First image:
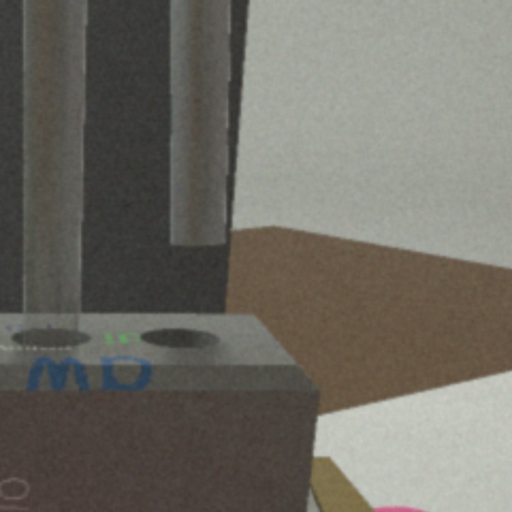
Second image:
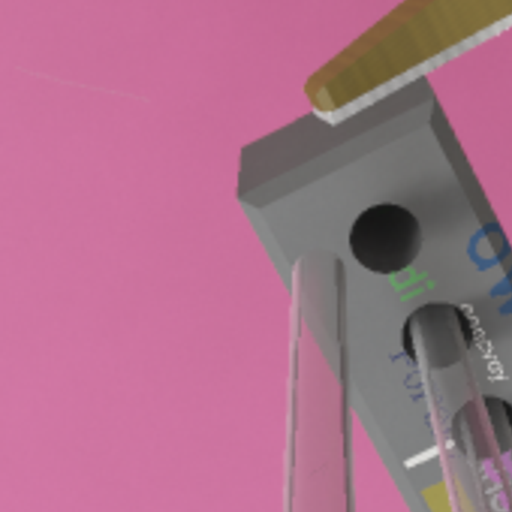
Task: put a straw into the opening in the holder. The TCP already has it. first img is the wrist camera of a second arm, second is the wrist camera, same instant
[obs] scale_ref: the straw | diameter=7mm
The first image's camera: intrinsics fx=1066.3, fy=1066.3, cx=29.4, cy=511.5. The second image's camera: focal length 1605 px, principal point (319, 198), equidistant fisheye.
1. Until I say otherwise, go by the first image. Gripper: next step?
Tilt the straw's back end 2.9 degrees to the right and 2.5 degrees toward the viewer, pivoting on its leading end. Shift the straw 2 mm to the left and 10 mm toward the viewer. Then slide it straight in.
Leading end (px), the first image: (197, 242)
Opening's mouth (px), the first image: (179, 338)
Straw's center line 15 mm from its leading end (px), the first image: (199, 120)
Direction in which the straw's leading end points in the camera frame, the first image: [0.04, 0.94, 0.35]
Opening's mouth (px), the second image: (386, 238)
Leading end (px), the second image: (319, 273)
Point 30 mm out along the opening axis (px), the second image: (402, 309)
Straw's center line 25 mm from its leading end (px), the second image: (319, 350)
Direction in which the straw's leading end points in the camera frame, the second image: [0.00, -0.32, 0.95]
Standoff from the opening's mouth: 10 mm
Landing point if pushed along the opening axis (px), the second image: (317, 250)
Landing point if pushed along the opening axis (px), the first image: (192, 321)

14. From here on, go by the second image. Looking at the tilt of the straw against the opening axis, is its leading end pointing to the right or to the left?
Right
